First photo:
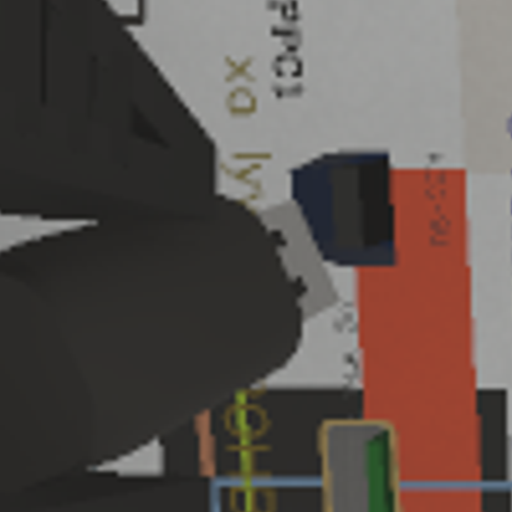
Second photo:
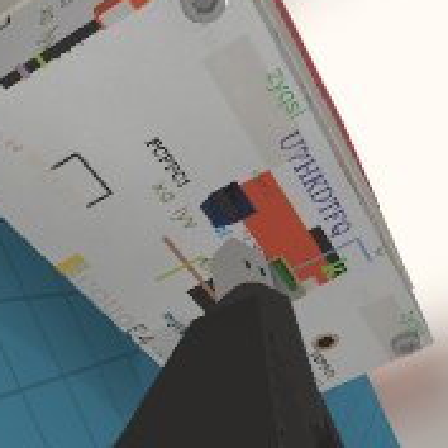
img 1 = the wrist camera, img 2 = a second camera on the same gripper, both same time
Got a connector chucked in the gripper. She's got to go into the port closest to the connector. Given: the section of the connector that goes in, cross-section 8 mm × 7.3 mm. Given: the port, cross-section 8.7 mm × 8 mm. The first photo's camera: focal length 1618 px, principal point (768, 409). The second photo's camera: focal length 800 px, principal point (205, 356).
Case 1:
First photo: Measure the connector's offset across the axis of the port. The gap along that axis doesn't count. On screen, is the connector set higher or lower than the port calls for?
lower
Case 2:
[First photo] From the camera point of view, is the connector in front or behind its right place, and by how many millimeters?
Behind, 3 mm
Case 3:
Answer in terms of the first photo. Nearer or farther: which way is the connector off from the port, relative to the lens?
Farther
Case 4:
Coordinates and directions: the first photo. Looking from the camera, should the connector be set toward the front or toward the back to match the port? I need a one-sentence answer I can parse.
It should be set toward the front.
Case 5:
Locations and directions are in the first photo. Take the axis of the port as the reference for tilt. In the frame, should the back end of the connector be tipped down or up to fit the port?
up
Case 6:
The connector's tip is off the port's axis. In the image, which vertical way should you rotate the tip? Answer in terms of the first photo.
Down
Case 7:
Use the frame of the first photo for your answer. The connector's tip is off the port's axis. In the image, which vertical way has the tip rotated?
Up
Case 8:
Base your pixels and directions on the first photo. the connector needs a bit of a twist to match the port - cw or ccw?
cw
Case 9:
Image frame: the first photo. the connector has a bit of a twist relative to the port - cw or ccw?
ccw
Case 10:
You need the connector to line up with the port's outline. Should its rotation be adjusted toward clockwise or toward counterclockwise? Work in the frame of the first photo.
It should be adjusted toward clockwise.
